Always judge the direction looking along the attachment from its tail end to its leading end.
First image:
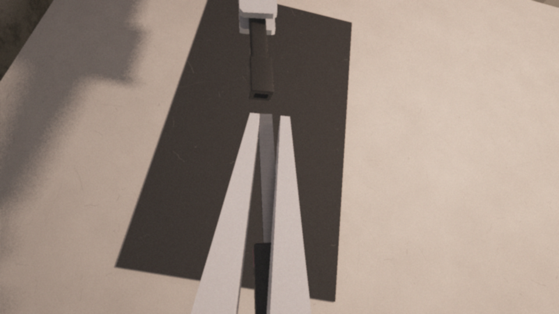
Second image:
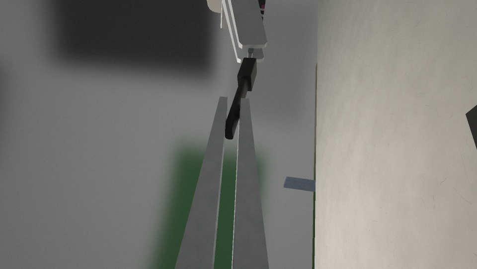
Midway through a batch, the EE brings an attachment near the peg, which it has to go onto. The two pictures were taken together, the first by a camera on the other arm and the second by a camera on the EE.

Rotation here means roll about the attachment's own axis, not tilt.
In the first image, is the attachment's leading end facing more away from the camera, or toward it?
Toward
